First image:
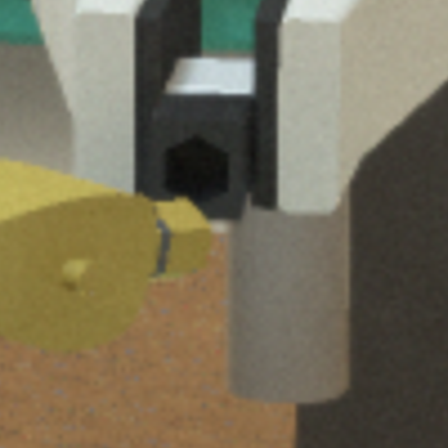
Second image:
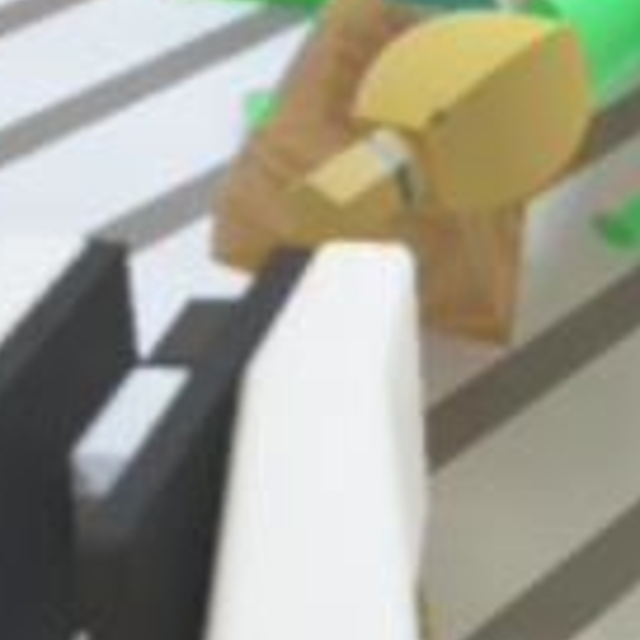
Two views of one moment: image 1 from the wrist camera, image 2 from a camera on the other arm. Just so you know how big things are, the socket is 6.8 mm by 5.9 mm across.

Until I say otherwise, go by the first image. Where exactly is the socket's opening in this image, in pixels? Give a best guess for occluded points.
(196, 171)
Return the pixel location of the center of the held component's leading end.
(183, 239)
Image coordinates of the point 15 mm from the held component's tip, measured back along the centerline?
(63, 250)
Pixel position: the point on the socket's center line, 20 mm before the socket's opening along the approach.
(170, 243)
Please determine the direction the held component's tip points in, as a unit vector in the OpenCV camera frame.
[0.52, -0.03, 0.85]
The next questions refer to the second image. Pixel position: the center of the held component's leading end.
(318, 217)
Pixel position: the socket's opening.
(257, 363)
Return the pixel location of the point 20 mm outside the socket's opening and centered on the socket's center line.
(329, 249)
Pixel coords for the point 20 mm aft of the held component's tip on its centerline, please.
(490, 97)
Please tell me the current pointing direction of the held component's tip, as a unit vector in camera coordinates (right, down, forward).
[-0.51, 0.51, -0.70]
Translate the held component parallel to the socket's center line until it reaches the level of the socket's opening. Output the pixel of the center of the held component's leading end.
(235, 344)
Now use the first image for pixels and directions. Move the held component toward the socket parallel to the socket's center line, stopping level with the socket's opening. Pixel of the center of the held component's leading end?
(211, 157)
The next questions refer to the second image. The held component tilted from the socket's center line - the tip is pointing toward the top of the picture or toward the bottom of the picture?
down
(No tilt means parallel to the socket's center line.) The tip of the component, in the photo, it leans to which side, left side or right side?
left
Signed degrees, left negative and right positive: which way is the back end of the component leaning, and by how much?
+30°
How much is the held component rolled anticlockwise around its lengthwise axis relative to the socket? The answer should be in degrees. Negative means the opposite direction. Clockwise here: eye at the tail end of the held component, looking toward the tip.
-6
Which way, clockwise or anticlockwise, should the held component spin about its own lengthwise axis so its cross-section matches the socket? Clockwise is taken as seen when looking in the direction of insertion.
anticlockwise
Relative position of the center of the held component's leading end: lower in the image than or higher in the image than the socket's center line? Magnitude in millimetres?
1.4 mm higher
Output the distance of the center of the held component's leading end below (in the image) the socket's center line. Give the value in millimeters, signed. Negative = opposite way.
-1.4
